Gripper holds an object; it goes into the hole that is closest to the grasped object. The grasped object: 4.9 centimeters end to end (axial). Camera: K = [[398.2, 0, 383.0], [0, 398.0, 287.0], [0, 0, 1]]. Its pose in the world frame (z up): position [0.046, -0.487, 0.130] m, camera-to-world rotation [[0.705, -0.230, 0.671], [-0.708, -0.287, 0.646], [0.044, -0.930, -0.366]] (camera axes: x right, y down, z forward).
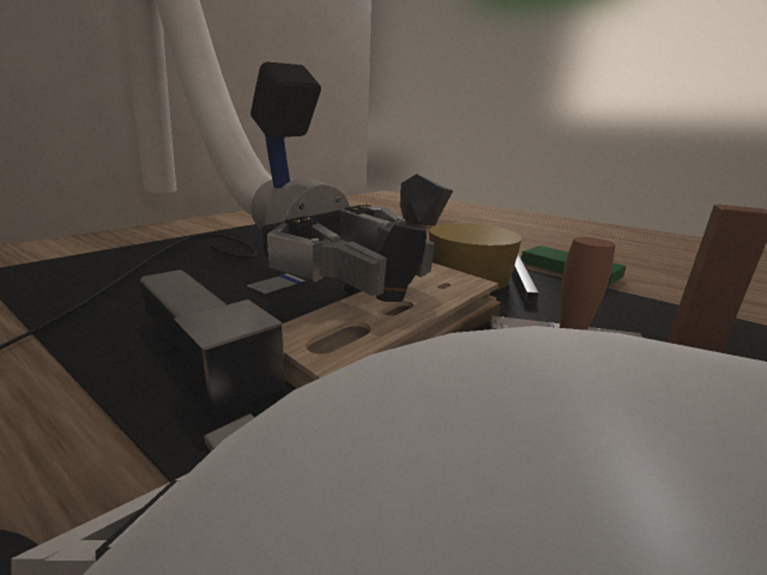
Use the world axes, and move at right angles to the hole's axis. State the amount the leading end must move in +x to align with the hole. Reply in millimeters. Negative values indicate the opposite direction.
3.1
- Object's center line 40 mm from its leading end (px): (406, 240)
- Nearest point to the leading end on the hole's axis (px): (398, 299)

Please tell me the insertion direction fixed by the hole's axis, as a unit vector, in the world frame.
[0.07, 0.00, -1.00]

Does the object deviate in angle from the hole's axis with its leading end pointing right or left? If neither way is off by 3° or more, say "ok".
Left

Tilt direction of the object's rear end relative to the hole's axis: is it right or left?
Right

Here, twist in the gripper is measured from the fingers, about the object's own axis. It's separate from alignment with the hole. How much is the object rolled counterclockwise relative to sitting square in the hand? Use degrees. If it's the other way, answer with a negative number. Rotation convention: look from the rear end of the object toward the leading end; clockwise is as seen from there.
-8.8

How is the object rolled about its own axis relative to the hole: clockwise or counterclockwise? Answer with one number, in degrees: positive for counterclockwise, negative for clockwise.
-7.9

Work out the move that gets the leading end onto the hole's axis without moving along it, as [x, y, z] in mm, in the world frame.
[3.1, -4.7, 0.2]
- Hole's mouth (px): (398, 308)
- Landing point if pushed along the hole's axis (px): (389, 307)
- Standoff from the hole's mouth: 6.2 mm
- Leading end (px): (389, 299)

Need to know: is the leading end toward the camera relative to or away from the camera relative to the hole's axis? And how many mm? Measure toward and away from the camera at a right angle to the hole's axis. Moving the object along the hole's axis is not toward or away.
Away, 1.0 mm

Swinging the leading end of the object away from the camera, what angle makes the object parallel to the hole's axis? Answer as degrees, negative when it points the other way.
7.9

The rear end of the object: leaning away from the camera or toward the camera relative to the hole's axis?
Away
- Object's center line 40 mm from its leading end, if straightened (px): (389, 240)
